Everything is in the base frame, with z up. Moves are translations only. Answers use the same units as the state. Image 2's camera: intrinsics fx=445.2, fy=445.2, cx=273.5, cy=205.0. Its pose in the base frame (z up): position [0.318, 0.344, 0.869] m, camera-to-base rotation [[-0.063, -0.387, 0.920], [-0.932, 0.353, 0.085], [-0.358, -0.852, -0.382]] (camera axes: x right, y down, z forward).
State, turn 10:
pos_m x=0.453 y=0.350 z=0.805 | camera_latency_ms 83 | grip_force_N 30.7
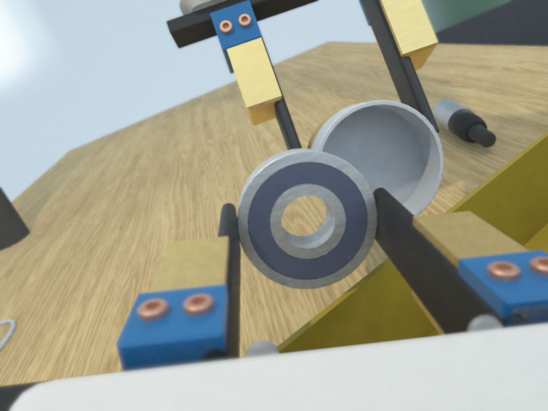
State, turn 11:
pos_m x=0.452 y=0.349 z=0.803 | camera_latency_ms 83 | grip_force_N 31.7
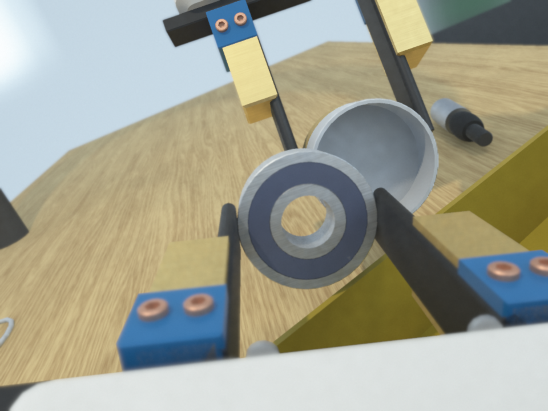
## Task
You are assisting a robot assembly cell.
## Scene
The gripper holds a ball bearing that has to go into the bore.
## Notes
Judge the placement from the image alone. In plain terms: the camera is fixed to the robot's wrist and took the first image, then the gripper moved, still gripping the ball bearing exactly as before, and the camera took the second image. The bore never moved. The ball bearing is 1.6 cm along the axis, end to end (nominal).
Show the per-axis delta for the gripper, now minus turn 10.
x=-0.001 y=-0.001 z=-0.002
